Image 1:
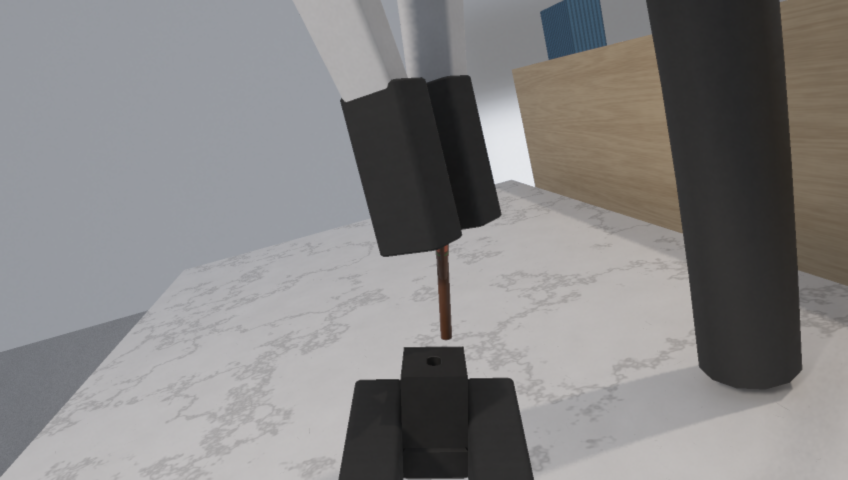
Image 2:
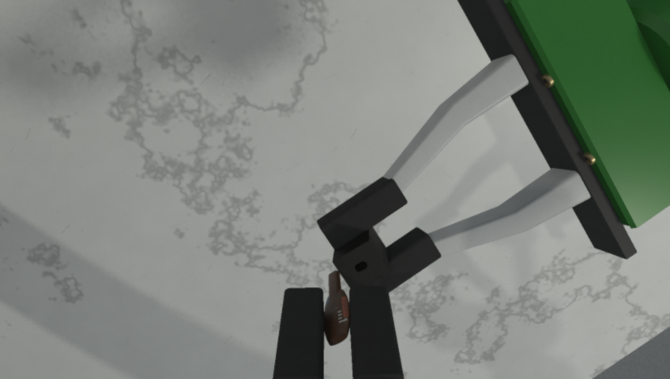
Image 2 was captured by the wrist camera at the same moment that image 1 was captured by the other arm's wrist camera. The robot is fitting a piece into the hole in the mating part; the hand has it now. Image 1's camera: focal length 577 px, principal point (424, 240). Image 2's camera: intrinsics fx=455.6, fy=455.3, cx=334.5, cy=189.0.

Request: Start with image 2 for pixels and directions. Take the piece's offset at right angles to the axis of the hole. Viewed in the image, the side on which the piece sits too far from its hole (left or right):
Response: Left
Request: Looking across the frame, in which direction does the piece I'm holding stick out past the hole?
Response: To the left.
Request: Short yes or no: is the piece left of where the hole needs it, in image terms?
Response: Yes
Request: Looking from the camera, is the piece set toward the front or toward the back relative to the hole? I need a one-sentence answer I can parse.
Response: It is set toward the back.
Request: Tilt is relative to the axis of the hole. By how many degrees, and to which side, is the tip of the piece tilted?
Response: 5° to the left
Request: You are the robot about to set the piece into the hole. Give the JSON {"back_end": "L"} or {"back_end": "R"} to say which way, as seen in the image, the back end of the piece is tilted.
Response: {"back_end": "R"}
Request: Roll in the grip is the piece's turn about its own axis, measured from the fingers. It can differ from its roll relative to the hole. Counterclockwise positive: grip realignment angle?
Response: -31°
